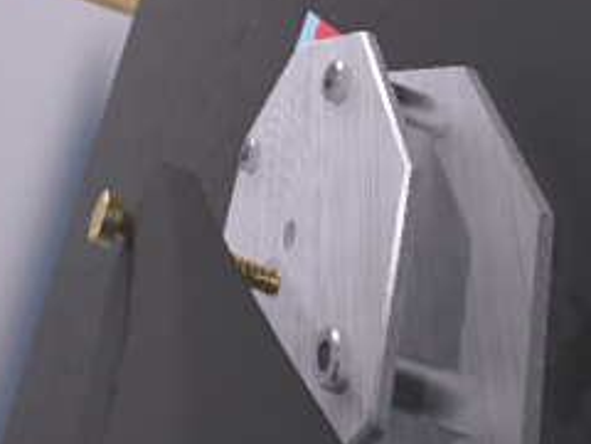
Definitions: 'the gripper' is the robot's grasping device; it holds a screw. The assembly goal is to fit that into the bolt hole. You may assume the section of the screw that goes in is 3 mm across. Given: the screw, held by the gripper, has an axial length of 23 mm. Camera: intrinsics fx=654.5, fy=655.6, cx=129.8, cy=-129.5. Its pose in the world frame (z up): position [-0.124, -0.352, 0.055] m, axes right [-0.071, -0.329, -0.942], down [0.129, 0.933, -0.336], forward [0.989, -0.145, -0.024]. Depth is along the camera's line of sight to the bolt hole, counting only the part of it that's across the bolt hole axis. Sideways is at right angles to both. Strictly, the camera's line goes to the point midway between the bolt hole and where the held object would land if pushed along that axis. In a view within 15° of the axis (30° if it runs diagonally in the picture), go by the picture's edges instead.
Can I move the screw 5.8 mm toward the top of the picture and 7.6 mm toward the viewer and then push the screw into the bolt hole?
No. That move goes the wrong way. Tilt the screw's rear end 2° toward the bottom of the picture, pivoting on its tip. Move the screw 5.8 mm toward the top of the picture and 7.6 mm away from the viewer. Then push it straight in.

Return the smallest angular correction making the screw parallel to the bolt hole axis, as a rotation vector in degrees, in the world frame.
[-3, 1, 0]

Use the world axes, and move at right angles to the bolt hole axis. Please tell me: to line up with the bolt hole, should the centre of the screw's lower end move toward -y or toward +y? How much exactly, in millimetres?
3.2 mm -y

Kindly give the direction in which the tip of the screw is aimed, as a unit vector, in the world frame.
[0.02, 0.05, -1.00]
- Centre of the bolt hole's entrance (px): (288, 235)
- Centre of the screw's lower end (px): (275, 284)
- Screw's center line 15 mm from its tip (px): (161, 239)
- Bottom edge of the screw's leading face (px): (272, 298)
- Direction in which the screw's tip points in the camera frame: [0.92, 0.38, 0.04]
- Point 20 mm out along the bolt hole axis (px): (149, 187)
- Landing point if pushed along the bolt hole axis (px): (304, 294)
